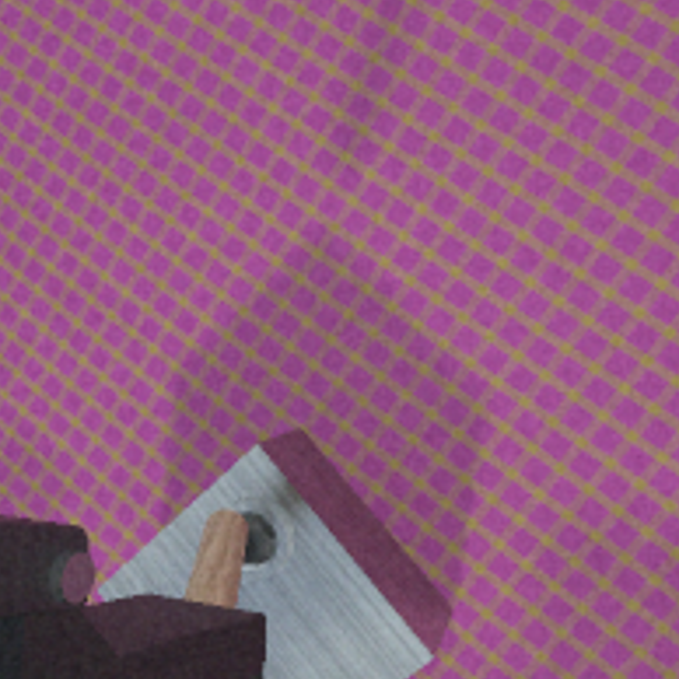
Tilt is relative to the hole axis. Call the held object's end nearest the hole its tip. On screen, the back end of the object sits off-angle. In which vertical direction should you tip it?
Up

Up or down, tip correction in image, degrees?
Down 7°

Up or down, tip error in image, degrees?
Up 7°

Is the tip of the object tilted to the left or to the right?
The tip is tilted to the left.

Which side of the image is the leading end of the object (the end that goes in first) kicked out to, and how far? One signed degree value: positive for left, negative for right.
17°

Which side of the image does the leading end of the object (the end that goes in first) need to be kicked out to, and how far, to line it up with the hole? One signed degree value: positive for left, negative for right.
-17°

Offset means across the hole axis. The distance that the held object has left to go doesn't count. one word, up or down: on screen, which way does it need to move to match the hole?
down

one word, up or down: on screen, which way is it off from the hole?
up
